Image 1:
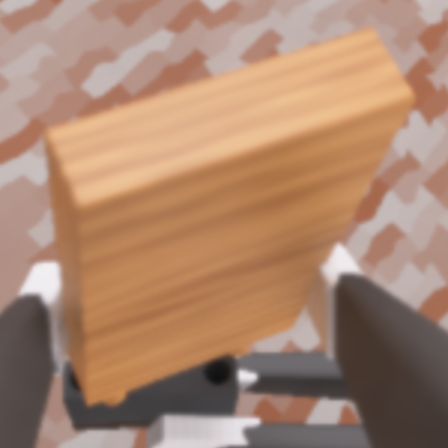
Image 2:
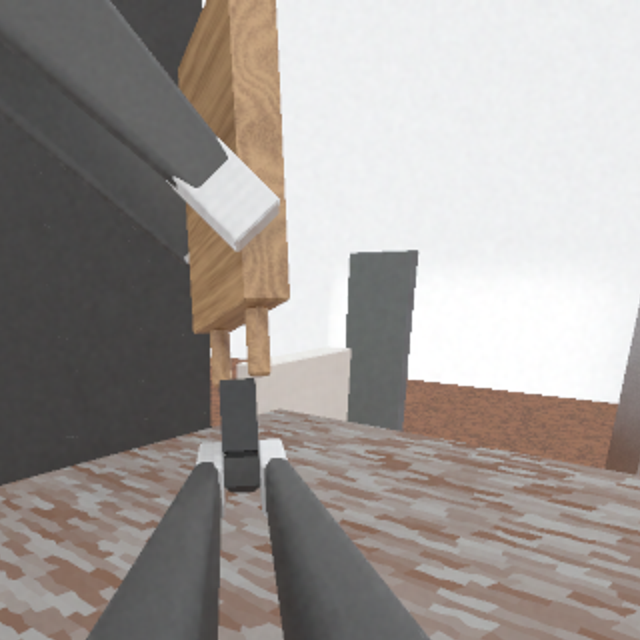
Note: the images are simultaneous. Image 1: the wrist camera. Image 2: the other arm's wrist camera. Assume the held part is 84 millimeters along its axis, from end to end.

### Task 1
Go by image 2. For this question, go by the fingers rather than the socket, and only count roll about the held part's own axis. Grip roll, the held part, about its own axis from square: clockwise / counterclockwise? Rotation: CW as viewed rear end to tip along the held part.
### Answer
counterclockwise
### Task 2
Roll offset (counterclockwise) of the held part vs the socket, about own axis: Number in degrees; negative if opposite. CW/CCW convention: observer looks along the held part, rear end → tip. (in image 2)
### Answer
20
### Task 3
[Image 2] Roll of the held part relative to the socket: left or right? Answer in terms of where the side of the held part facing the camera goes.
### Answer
right
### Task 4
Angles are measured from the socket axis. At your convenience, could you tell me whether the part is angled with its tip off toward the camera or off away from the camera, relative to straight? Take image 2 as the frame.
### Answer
Away
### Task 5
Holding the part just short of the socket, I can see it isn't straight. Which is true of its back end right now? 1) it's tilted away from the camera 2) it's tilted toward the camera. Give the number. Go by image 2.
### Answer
2
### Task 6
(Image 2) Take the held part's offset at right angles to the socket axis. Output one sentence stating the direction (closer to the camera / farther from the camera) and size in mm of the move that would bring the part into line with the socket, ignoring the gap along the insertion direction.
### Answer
Move it 4.8 mm farther from the camera.
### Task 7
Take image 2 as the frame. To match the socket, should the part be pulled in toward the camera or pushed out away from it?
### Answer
Pushed out
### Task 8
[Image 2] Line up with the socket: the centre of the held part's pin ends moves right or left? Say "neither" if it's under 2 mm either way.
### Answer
neither
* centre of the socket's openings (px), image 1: [150, 374]
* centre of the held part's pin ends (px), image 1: [174, 368]
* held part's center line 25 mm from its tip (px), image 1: [185, 320]
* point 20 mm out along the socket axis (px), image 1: [147, 338]
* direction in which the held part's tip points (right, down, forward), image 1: [-0.05, 0.37, 0.93]
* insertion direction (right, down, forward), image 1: [0.02, 0.37, 0.93]
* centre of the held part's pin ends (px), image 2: [239, 381]
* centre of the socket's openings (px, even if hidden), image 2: [237, 389]
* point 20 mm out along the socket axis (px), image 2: [233, 310]
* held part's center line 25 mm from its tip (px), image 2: [233, 277]
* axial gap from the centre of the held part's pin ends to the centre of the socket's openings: 0.0012 m
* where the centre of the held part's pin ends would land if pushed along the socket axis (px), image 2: [239, 386]
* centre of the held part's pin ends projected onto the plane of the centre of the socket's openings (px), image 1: [174, 370]
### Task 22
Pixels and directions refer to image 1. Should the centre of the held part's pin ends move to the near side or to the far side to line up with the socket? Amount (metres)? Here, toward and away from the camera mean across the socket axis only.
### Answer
0.0007 m to the near side
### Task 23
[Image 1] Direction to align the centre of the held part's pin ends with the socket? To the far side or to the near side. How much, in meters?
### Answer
0.0007 m to the near side
